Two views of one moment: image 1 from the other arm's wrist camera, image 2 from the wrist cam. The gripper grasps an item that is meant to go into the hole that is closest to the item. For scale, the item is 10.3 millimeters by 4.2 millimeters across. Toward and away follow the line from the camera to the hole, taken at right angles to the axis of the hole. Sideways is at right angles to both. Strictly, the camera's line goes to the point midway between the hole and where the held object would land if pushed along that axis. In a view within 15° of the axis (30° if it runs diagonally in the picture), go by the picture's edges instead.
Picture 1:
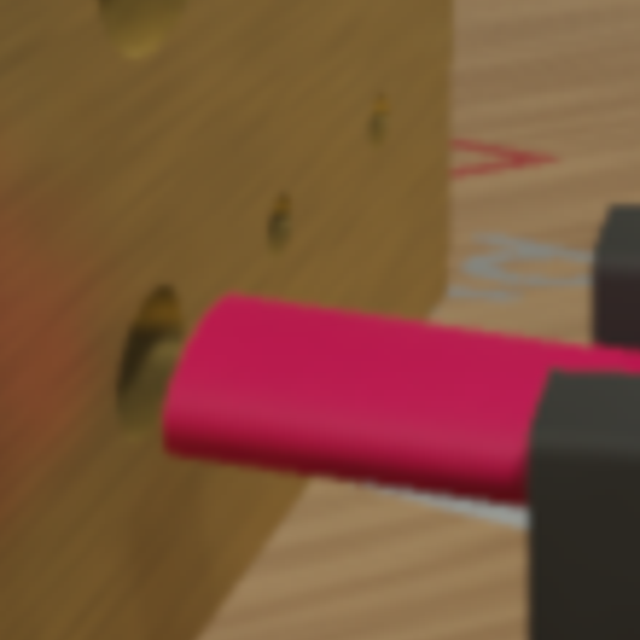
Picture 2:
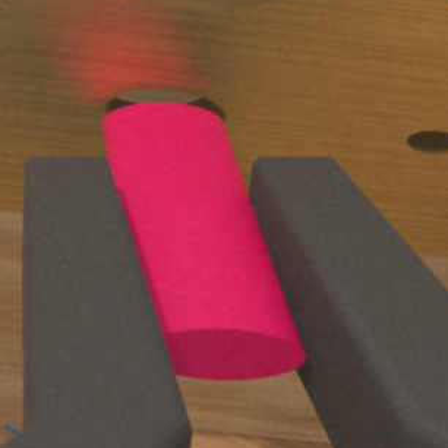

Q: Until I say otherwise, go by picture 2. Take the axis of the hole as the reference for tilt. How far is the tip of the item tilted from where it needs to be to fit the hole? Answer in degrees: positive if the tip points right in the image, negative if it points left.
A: +5°
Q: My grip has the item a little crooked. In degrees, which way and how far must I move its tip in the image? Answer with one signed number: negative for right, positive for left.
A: 5°
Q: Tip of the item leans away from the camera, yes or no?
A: No
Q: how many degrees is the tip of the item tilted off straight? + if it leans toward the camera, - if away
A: +3°
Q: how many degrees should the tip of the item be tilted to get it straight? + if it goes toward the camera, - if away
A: -3°
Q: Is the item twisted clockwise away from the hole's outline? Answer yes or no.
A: No
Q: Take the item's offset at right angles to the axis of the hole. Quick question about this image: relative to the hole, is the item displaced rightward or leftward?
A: It's displaced leftward.
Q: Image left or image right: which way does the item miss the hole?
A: Image left
